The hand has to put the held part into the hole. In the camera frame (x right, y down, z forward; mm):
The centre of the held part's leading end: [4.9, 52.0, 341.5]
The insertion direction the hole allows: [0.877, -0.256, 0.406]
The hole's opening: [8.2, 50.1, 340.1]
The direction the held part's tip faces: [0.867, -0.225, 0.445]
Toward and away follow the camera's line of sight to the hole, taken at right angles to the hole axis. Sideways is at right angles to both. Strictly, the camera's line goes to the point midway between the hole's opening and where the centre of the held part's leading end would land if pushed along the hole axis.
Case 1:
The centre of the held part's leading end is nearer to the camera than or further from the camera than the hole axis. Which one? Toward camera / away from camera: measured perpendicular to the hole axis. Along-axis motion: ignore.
further
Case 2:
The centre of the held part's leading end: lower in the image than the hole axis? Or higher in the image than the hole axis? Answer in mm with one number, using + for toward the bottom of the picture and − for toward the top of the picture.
0.5
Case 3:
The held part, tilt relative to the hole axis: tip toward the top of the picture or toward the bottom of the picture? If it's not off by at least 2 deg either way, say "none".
none
